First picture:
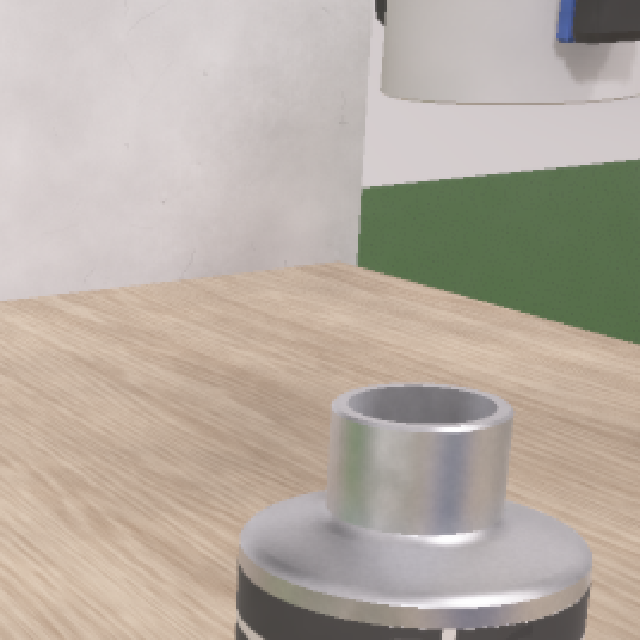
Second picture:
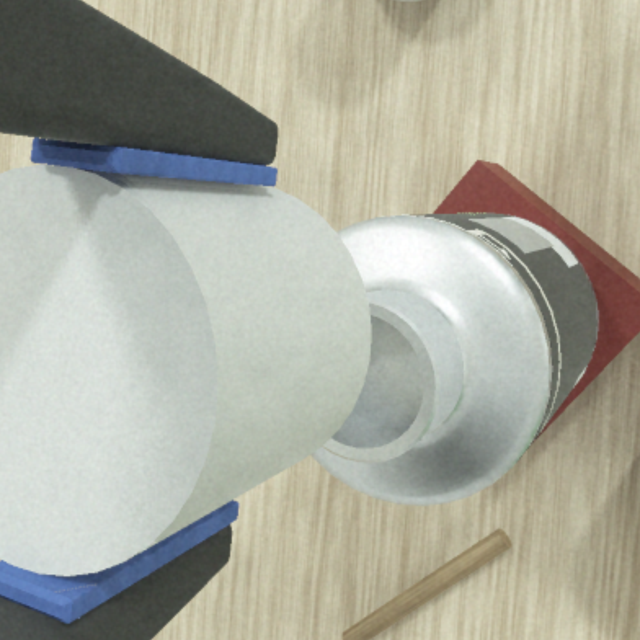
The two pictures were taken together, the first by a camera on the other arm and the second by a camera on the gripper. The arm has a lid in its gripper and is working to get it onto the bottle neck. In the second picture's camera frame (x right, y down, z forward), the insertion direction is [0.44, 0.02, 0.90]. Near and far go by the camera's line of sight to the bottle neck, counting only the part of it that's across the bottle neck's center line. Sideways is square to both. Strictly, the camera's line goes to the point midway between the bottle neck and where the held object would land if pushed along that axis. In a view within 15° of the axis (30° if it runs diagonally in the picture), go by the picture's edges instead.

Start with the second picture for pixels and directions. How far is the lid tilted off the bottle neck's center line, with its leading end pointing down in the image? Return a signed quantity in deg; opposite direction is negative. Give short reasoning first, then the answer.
Leading end at (235, 325)
30 mm back along its center line: (54, 363)
If it were straight, that would be at (56, 370)
The difference has a component of 6.8 px up in the image
At about 13.09 px/mm, that's 6.8 / 13.09 = 0.5 mm
Its back end leans asin(0.5 / 30) = 1° that way, so its leading end points down in the image
Answer: 1
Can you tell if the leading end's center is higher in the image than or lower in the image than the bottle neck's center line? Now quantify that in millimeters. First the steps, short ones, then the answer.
Leading end at (235, 325), bottle neck at (357, 380)
Gap along the axis ≈ 42.7 mm
Pushed straight on, it lands at (368, 292)
Its miss has a component of 78.7 px up in the image
Scale that way ≈ 6.92 px/mm
Offset = 78.7 / 6.92 = 11.4 mm
Answer: higher, 11.4 mm
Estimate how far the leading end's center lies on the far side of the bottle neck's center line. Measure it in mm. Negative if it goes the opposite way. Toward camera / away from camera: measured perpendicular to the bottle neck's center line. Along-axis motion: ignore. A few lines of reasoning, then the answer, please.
The second picture: leading end at (235, 325), bottle neck at (357, 380)
The first picture: leading end at (509, 92), bottle neck at (421, 404)
Let g be the gap along the axis, d the offset away from the second picture's camera, and s the offset downward in the second picture
s ≈ -11.4 mm
In the second picture it looks 9.0 mm out along the axis: 0.38 g + 0.92 d + 0.1 s = 9.0
In the first picture it looks 38.3 mm out along the axis: 0.96 g + 0.24 d + 0.11 s = 38.3
Solving: g = 42.9 mm, d = -6.7 mm
Answer: -6.7
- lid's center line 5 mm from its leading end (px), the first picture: (514, 49)
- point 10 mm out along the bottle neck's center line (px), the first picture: (427, 333)
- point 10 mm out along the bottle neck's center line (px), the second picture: (333, 392)
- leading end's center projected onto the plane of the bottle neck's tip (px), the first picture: (479, 428)
